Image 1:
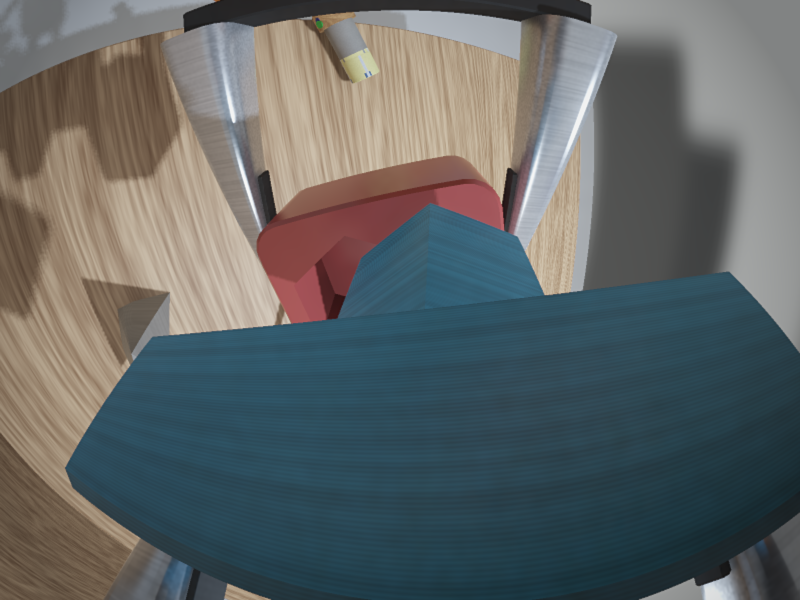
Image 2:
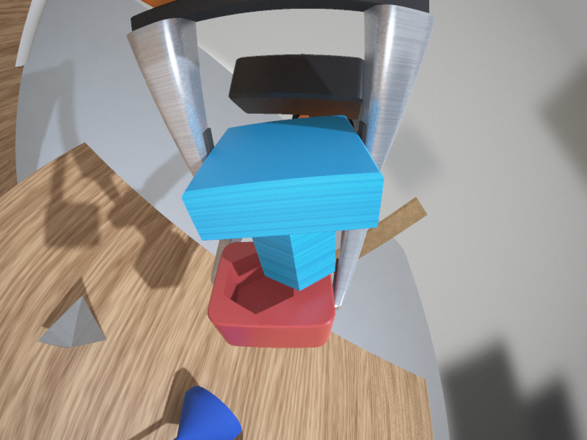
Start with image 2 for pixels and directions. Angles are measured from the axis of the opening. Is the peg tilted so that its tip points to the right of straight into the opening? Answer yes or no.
yes
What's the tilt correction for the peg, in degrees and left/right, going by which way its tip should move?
5° left
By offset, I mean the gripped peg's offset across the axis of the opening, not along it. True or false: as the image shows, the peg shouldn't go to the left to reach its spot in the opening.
False
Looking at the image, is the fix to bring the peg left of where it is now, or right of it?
The fix is to bring it left.
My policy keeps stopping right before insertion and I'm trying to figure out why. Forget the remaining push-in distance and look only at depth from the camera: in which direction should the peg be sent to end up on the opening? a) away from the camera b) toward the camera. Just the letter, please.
b
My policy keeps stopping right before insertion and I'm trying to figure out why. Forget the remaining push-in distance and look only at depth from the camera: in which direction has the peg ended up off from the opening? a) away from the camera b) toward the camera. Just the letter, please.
a
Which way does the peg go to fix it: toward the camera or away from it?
Toward the camera, 4.0 mm.
